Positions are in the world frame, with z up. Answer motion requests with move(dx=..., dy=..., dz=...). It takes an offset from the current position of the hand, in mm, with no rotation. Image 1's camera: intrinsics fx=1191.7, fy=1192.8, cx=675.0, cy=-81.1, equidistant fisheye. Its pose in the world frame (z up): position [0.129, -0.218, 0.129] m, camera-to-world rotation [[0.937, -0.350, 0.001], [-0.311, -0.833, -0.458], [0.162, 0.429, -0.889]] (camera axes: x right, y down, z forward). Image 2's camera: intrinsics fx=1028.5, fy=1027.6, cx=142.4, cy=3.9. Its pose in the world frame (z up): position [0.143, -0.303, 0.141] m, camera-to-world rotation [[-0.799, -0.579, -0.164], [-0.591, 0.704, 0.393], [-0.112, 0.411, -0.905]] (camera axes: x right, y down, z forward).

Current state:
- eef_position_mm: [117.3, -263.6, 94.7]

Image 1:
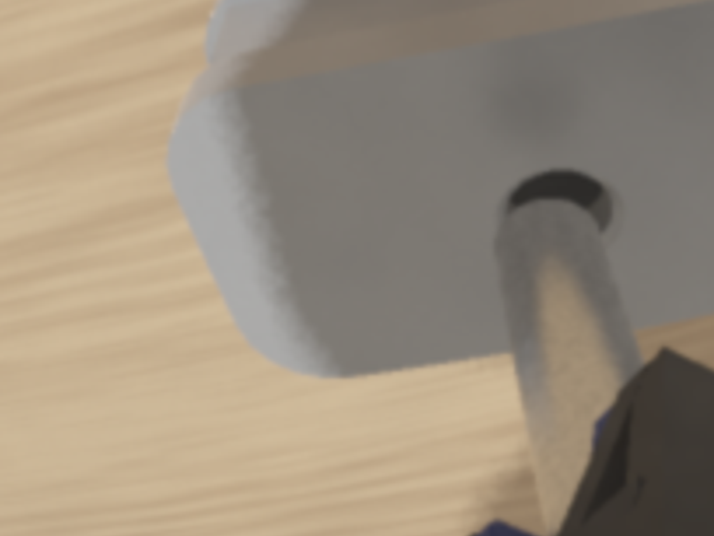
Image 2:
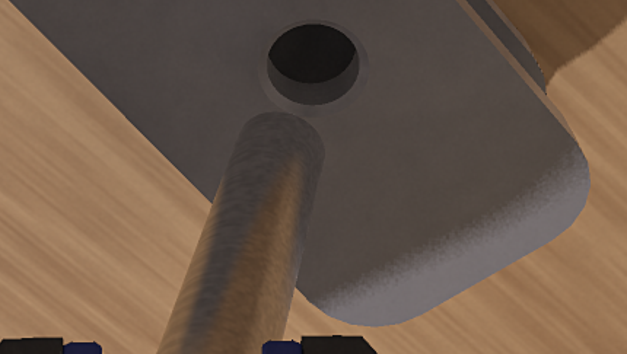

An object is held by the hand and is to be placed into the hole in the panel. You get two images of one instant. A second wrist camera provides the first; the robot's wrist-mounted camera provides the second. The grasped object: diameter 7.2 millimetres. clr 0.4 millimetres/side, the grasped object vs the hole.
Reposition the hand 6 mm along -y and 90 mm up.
move(dx=0.0, dy=-6.0, dz=90.0)
